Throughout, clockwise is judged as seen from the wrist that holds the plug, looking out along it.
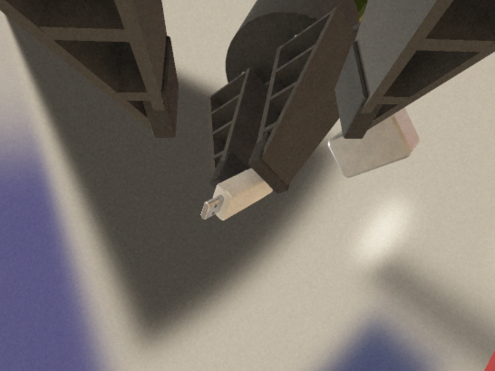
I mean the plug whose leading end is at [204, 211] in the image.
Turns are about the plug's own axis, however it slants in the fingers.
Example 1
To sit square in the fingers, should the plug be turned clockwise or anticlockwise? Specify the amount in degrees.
31° anticlockwise
